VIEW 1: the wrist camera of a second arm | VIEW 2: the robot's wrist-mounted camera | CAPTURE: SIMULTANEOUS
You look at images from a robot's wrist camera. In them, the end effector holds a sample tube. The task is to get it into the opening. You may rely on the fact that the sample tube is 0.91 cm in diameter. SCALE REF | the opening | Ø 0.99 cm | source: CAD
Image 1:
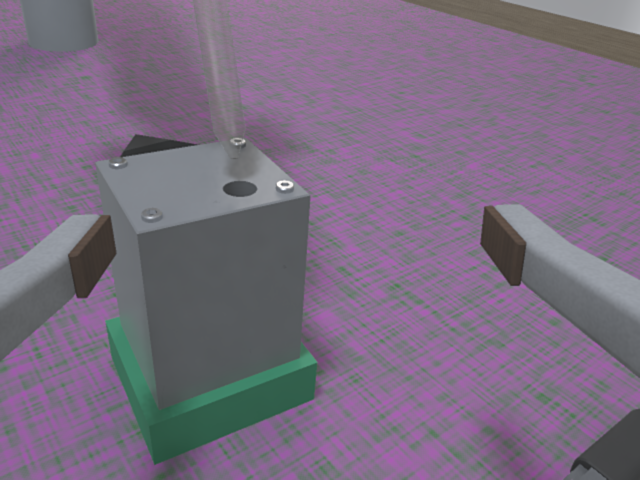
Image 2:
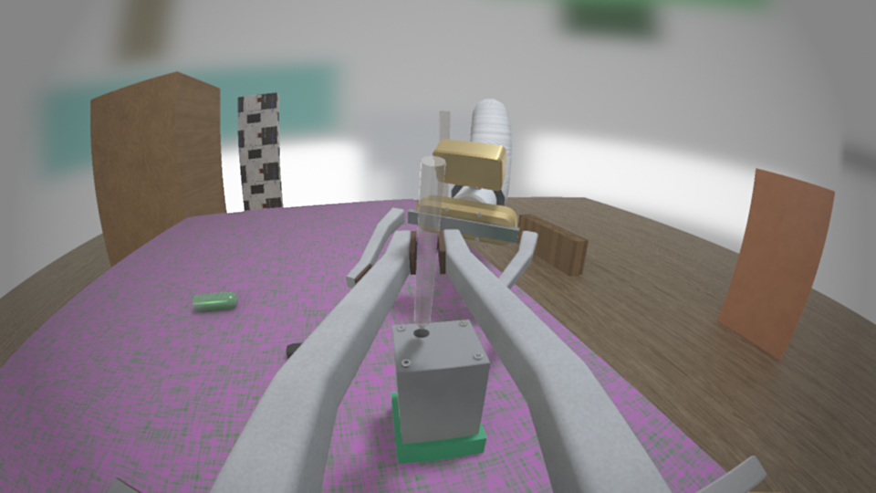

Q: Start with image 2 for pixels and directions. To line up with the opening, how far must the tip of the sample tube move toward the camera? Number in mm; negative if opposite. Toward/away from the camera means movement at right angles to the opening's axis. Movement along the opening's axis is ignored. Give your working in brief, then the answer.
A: Image 2: tip at (421, 327), opening at (421, 333)
Image 1: tip at (234, 158), opening at (240, 188)
Let g be the gap along the axis, d the offset away from image 2's camera, and s the offset to the right in image 2
s ≈ 0.2 mm
In image 2 it looks 3.1 mm out along the axis: 0.82 g + 0.58 d = 3.1
In image 1 it looks 8.6 mm out along the axis: 0.88 g - 0.45 d - 0.13 s = 8.6
Solving: g = 7.3 mm, d = -4.9 mm
Answer: -4.9

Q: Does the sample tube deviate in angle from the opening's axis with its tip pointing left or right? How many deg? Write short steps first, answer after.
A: Tip at (421, 327)
50 mm back along its center line: (425, 264)
If it were straight, that would be at (421, 245)
The difference has a component of 4.0 px right
At about 2.06 px/mm, that's 4.0 / 2.06 = 1.9 mm
Its top leans asin(1.9 / 50) = 2° that way, so its tip points left
Answer: 2° left

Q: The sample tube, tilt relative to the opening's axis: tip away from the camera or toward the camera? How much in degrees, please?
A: 21° away
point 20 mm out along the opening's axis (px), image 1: (239, 122)
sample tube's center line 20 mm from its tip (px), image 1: (223, 86)
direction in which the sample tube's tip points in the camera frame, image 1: [0.11, 0.96, 0.25]
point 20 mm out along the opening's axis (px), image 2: (421, 304)
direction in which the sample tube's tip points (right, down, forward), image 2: [-0.08, 0.76, 0.64]
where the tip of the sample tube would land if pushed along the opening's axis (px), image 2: (421, 337)
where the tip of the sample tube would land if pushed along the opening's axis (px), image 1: (234, 181)
